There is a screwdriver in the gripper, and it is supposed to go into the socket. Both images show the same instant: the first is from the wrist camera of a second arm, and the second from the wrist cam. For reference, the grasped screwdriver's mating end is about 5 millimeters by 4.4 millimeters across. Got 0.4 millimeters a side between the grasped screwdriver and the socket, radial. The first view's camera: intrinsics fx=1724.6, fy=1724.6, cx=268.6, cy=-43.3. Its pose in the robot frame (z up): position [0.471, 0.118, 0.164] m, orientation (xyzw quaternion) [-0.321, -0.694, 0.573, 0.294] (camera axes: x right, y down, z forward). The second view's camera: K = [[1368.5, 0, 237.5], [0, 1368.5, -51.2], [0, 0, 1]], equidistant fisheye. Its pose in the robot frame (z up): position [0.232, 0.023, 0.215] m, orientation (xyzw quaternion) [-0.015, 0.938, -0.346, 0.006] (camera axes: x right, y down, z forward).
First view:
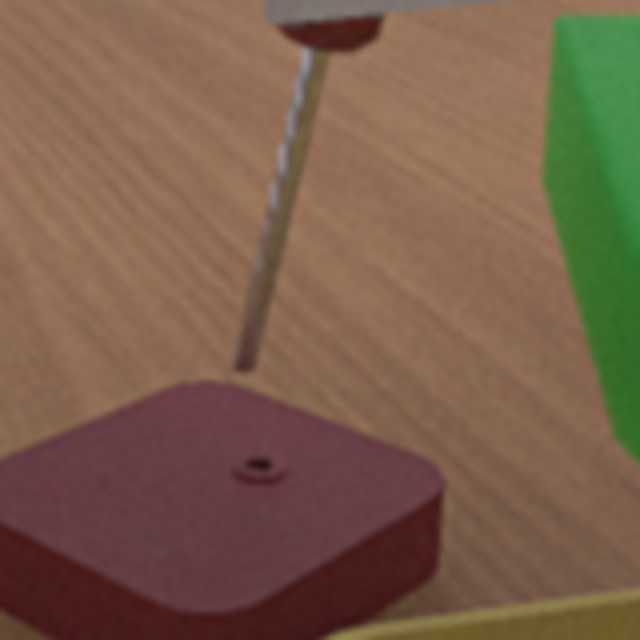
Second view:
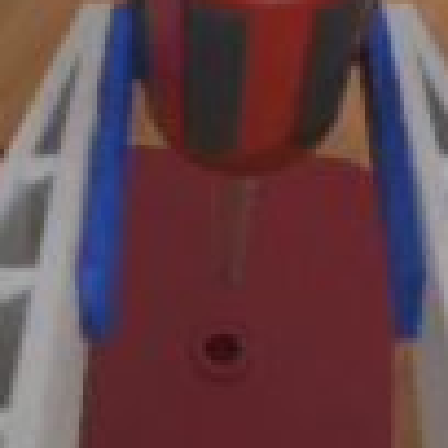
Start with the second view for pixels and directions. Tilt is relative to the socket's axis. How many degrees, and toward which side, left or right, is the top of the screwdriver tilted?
2 degrees, right
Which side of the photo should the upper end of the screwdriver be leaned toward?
The left.
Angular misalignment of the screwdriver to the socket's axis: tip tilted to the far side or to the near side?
Far side
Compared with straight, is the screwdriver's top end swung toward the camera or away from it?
The top end is swung toward the camera.
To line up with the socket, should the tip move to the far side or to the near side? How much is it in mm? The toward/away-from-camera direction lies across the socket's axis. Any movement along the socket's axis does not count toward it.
Near side, 5.1 mm
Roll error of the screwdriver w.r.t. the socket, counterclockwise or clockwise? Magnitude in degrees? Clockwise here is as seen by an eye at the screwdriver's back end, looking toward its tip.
Can't tell exactly from this view: probably between 19 degrees clockwise and 16 degrees counterclockwise. A closer look or another angle would help.
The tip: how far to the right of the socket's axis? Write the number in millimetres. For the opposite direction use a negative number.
0.5
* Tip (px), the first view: (241, 368)
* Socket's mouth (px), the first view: (259, 464)
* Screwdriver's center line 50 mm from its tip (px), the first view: (301, 117)
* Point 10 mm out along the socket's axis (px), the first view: (261, 413)
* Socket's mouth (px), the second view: (222, 348)
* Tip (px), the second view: (223, 270)
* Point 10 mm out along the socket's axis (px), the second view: (221, 321)
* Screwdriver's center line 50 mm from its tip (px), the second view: (237, 146)
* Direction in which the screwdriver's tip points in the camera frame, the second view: [-0.04, 0.49, 0.87]
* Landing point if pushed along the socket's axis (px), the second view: (224, 319)
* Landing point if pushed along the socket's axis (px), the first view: (238, 455)
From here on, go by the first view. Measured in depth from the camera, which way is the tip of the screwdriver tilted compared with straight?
Away from the camera
